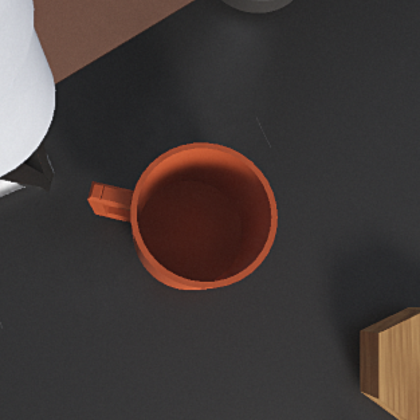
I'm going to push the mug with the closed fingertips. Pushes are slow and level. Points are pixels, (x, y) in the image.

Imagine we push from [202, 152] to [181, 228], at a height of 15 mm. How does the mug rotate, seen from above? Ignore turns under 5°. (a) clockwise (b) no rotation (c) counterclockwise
b

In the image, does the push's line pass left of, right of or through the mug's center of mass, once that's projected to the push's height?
Through it

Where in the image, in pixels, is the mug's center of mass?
[186, 223]
